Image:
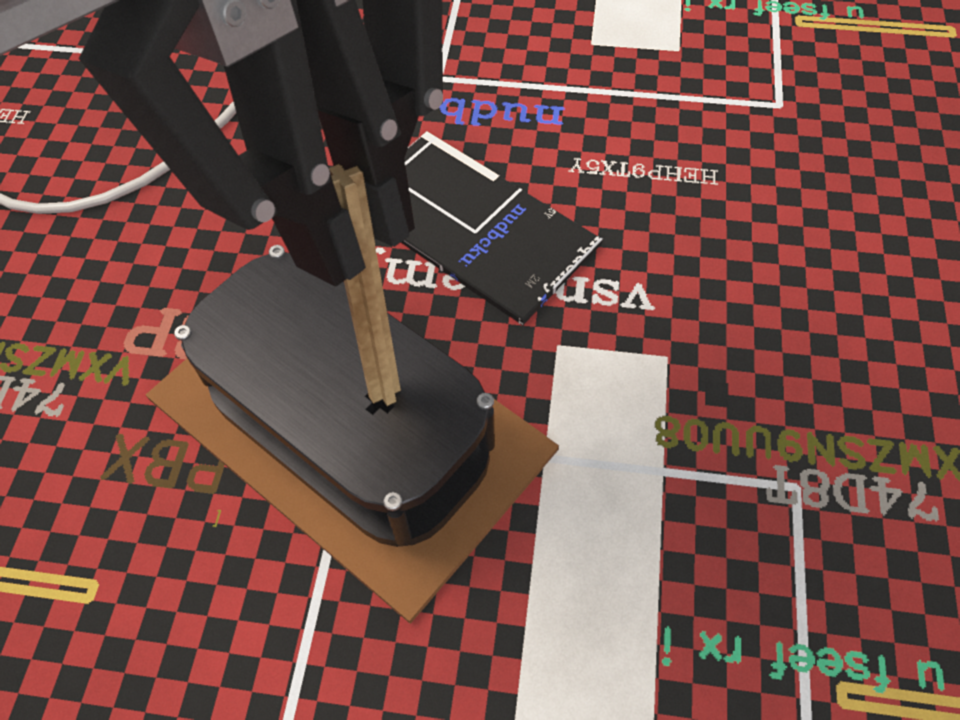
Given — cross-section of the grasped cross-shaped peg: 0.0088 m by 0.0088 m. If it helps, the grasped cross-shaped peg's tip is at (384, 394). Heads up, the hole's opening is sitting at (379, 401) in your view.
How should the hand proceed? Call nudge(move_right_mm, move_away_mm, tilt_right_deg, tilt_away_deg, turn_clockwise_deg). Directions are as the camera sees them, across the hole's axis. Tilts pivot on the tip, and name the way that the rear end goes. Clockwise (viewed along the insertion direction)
nudge(-2.0, -1.4, -2, -11, -20)

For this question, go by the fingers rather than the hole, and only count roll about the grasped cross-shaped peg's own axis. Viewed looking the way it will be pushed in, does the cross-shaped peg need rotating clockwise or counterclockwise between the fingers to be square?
counterclockwise

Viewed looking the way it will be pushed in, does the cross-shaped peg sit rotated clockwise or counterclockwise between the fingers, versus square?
clockwise

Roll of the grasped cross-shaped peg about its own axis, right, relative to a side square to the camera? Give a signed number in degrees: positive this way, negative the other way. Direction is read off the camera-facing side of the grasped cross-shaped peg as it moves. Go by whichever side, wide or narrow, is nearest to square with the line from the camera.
18

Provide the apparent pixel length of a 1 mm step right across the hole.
3.5

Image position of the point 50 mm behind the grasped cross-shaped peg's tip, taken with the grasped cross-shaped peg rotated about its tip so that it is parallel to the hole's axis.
(361, 295)

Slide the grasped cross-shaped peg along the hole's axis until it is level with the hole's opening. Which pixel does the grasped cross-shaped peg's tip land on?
(385, 395)
